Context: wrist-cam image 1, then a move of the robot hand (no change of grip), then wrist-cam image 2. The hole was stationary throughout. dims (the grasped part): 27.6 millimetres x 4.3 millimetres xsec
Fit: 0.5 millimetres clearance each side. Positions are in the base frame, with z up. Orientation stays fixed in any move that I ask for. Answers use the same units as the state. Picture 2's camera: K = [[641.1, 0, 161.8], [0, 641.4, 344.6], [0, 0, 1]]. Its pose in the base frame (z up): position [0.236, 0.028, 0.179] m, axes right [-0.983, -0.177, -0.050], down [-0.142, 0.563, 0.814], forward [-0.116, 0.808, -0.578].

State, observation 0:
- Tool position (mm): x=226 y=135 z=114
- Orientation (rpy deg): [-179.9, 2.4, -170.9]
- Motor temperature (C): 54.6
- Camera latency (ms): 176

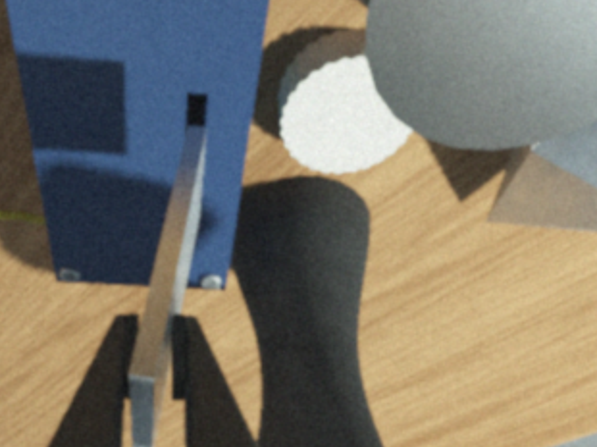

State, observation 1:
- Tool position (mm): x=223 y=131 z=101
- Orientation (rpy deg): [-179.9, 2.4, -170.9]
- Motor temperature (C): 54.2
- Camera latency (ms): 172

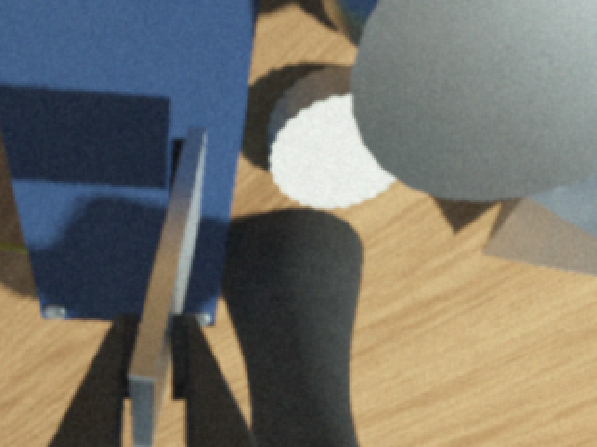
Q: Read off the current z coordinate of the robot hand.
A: 101 mm
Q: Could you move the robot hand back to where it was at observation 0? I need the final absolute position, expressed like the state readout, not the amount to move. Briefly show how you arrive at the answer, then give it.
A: Now at x=223 y=131 z=101
Move by x=3 y=4 z=13
x: 223 + 3 = 226
y: 131 + 4 = 135
z: 101 + 13 = 114
So: x=226 y=135 z=114
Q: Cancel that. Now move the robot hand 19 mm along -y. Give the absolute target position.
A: x=223 y=112 z=101
